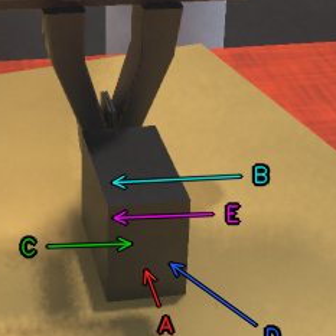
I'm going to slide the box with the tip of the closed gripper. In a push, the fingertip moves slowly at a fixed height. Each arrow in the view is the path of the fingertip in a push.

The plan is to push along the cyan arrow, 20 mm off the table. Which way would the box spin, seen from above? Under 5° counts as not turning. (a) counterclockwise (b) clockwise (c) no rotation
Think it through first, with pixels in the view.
The push goes from (240, 176) to (113, 182).
In the view, it goes mostly left.
The center of mass is at (132, 210). Projected to the push's height, it's at (131, 215).
The push's line passes above the center of mass.
Pushing left, above the center of mass, turns it counterclockwise.
Answer: a
